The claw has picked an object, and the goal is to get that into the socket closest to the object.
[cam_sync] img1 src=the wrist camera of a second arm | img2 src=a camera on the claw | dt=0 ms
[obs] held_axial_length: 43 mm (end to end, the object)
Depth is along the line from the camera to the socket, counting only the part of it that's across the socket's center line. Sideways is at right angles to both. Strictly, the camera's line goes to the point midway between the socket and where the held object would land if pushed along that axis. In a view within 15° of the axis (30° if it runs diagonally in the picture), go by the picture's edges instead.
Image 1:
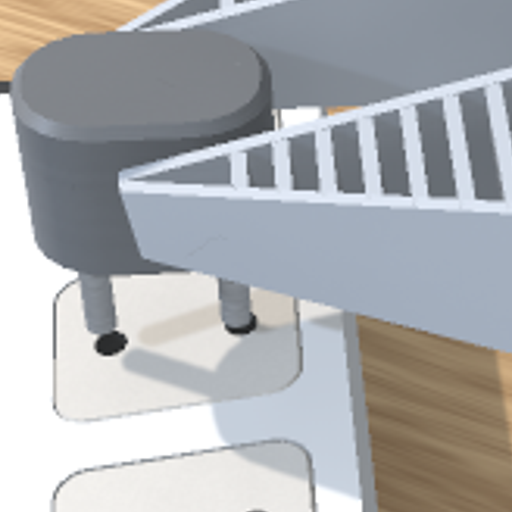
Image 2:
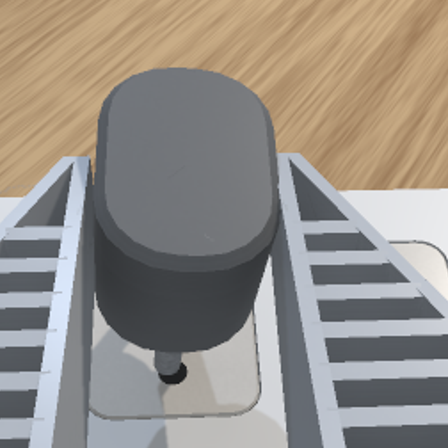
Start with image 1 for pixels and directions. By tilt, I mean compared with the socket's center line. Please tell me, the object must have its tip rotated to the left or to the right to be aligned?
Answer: To the right.
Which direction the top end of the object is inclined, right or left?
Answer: It is inclined to the right.
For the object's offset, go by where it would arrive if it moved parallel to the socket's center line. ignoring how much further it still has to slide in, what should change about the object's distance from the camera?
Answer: make it farther
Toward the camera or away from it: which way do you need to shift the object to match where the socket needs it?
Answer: Away
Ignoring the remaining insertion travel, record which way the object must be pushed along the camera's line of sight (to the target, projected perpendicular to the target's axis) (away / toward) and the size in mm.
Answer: Away, 0.8 mm
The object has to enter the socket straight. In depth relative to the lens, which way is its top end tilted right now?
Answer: Away from the lens
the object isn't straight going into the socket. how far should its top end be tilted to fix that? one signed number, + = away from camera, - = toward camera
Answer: -4°
